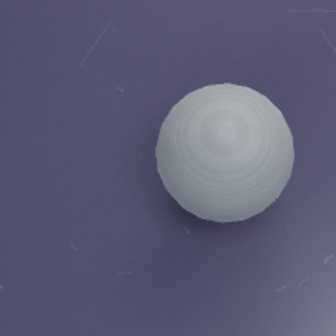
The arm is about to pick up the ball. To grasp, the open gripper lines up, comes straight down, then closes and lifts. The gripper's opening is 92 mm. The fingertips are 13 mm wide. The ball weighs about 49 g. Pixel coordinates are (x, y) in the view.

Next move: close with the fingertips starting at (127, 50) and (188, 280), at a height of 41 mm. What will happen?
It slips out as the fingers close.
